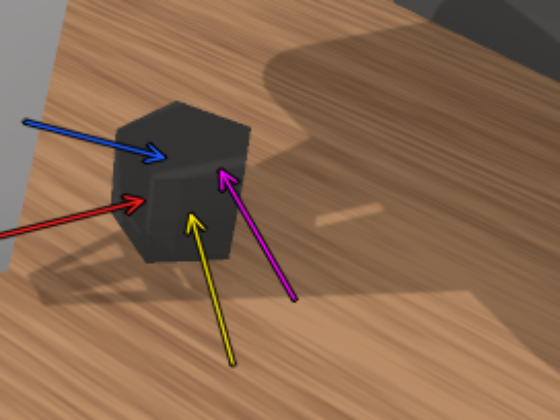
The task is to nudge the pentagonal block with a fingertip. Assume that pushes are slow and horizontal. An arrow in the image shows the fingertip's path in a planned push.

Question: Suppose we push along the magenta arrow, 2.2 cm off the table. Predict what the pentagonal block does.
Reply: It slides, and turns counterclockwise by about 25° (seen from above).
